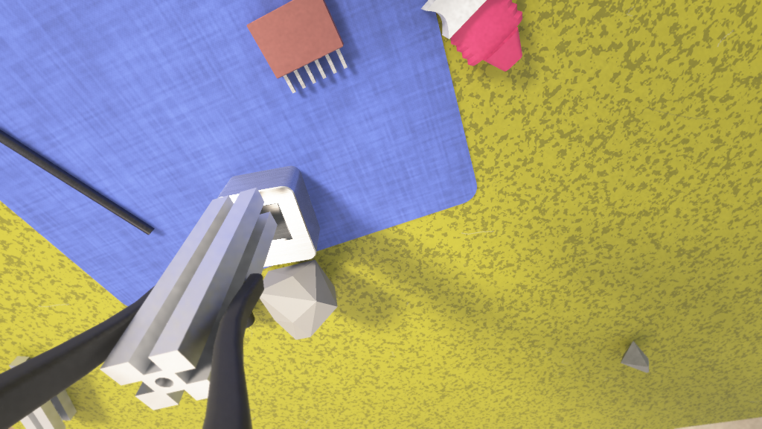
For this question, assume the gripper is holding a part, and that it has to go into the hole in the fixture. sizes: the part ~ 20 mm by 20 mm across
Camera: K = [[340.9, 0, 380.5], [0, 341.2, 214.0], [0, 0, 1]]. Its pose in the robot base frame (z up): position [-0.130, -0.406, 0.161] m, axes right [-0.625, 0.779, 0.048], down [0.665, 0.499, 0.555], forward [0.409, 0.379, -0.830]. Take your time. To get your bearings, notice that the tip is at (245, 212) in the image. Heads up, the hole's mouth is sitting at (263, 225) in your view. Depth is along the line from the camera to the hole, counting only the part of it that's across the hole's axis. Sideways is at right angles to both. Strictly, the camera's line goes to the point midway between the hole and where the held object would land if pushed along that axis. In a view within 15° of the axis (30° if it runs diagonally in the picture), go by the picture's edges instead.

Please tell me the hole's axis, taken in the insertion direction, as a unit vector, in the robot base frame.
[0.00, 0.00, -1.00]

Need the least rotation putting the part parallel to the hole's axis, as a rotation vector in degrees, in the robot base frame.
[1, 1, 0]

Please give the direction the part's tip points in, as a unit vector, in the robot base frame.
[0.01, -0.01, -1.00]

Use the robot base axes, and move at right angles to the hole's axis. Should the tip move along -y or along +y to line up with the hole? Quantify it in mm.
11 mm +y

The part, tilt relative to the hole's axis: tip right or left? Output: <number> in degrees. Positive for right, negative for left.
-0.8

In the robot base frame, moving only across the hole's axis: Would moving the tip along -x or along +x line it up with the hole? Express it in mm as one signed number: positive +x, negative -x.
12

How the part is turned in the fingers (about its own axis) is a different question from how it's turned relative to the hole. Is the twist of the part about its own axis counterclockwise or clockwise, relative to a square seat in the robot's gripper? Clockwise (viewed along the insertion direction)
Counterclockwise

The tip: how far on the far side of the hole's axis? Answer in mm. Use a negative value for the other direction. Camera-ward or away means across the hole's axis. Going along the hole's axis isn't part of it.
-13

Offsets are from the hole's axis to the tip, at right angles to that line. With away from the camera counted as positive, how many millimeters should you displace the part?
13 mm

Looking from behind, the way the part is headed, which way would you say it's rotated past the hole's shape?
Counterclockwise.

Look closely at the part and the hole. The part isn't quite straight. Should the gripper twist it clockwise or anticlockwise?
clockwise
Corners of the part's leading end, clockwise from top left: (212, 199), (256, 187), (277, 224), (235, 235)
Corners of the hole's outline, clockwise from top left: (235, 211), (276, 204), (290, 238), (251, 244)
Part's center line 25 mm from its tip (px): (228, 249)
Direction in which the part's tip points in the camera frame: [-0.07, -0.55, 0.83]
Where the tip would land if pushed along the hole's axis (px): (253, 197)
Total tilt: 1.1°
